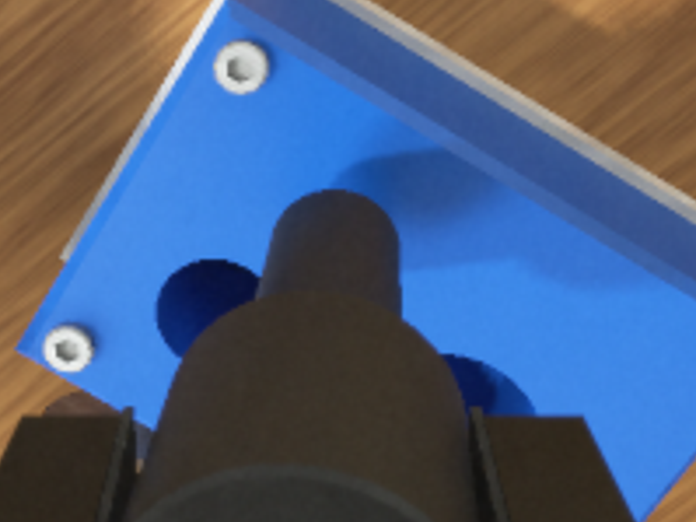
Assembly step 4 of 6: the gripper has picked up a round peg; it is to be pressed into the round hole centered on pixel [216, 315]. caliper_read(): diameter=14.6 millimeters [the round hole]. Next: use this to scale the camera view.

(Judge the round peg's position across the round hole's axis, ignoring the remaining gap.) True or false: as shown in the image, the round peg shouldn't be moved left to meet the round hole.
False

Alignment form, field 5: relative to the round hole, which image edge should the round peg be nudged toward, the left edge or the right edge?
Left edge

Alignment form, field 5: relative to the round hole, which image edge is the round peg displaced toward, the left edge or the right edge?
Right edge

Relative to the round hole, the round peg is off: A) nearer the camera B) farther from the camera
A

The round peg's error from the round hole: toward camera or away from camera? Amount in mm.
Toward camera, 14.9 mm.

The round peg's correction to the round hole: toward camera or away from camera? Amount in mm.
Away from camera, 14.9 mm.
